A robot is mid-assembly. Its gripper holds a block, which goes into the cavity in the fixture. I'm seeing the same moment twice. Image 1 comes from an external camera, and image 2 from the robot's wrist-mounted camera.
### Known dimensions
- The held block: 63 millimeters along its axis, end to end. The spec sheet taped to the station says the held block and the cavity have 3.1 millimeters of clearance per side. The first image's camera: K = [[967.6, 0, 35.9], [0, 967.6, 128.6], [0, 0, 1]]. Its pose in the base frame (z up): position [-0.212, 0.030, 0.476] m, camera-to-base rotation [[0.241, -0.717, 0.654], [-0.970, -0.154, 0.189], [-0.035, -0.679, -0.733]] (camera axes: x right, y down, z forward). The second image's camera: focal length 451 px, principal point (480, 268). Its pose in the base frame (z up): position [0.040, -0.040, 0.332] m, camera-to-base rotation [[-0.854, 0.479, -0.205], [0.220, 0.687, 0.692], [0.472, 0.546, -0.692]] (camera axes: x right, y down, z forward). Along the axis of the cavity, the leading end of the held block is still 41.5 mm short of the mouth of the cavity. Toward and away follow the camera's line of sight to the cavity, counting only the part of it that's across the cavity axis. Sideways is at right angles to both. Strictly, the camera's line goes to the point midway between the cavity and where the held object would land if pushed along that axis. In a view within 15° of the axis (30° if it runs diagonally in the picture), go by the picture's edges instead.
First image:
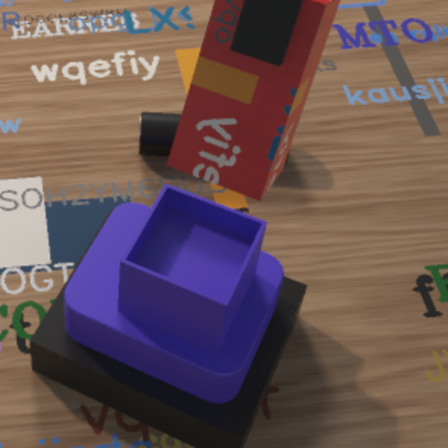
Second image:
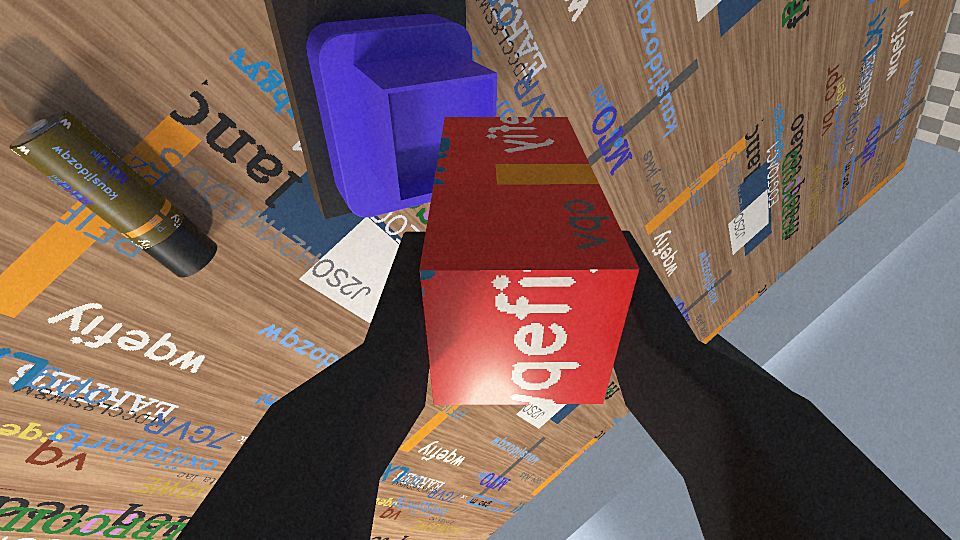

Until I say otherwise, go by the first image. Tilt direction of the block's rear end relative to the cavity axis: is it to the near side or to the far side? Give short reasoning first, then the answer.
If it were straight, the block would be seen about 41° from end-on
It's seen about 68° from end-on
Its rear end leans 68 - 41 = 27° to the far side, so its tip points to the near side
Answer: far side
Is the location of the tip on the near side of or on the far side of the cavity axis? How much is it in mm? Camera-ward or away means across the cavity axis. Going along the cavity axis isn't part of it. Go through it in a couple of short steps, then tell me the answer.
The first image: tip at (225, 168), cavity at (194, 241)
The second image: tip at (504, 173), cavity at (445, 140)
Let g be the gap along the axis, d the offset away from the first image's camera, and s the offset to the right in the first image
s ≈ 6.5 mm
In the first image it looks 24.6 mm out along the axis: 0.6 g + 0.8 d - 0.01 s = 24.6
In the second image it looks 17.3 mm out along the axis: 0.53 g - 0.42 d - 0.74 s = 17.3
Solving: g = 41.5 mm, d = -0.3 mm
Answer: 0.3 mm to the near side
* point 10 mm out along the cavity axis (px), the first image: (197, 224)
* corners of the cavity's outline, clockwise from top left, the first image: (167, 187), (262, 223), (224, 301), (125, 259)
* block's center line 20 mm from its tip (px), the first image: (243, 111)
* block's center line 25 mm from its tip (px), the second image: (509, 221)
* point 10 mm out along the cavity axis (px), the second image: (458, 151)
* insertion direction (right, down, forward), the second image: [-0.47, -0.55, 0.69]
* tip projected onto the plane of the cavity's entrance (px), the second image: (440, 123)
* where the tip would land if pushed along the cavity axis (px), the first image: (213, 244)
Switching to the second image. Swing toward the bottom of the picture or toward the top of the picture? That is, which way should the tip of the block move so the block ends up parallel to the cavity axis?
down
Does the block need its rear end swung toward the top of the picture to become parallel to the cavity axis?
yes
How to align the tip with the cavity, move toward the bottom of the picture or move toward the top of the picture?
down
